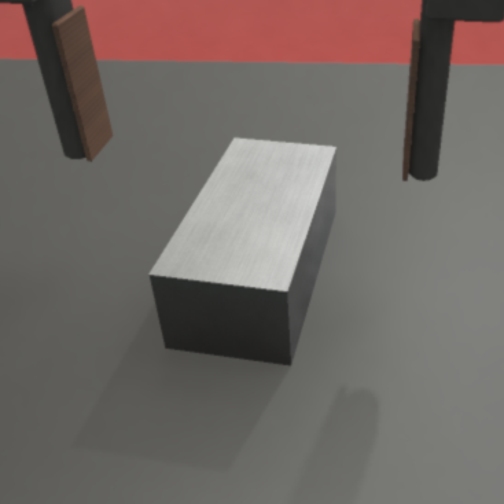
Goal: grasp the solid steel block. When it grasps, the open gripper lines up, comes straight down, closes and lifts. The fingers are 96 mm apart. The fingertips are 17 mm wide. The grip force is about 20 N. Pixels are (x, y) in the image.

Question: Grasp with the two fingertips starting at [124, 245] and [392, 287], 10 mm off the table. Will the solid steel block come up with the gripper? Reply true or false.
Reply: true
